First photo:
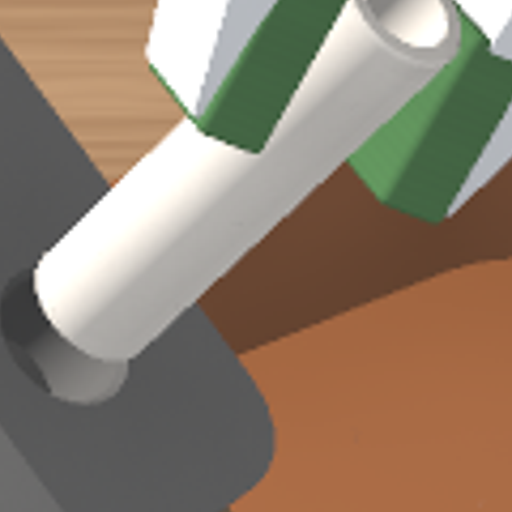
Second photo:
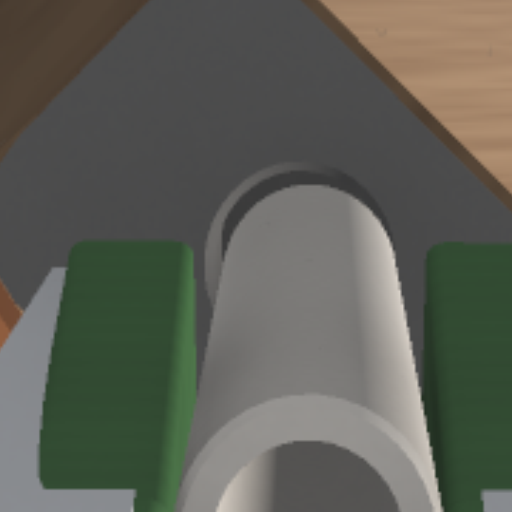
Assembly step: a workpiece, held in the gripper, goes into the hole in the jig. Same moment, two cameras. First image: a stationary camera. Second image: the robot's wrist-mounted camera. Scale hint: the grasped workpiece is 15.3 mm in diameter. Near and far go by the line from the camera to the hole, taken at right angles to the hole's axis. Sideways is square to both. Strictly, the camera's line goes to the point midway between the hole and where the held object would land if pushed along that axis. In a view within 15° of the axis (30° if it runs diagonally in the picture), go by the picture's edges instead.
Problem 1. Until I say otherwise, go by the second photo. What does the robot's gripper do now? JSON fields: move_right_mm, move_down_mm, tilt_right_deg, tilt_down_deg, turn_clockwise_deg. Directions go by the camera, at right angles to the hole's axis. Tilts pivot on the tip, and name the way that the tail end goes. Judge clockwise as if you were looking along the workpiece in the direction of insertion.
{"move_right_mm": -0.9, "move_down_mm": 0.0, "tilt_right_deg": 0, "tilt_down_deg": -5, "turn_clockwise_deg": 0}
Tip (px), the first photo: (92, 303)
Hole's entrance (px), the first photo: (64, 335)
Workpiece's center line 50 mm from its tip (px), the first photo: (359, 48)
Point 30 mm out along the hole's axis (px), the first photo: (217, 208)
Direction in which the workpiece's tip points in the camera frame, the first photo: [-0.45, 0.45, 0.78]
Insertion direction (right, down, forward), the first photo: [-0.44, 0.37, 0.82]
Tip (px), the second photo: (309, 275)
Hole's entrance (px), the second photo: (300, 263)
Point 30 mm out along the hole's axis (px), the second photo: (298, 323)
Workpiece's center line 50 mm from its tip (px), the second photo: (308, 490)
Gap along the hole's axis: 7.1 mm
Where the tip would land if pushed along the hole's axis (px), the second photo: (309, 263)
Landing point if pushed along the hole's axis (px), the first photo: (57, 332)
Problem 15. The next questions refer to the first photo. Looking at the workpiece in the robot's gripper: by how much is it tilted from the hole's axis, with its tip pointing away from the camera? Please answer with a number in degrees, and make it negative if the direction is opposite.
-4.2
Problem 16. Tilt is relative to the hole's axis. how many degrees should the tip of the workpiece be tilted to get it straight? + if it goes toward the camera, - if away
-4.2°
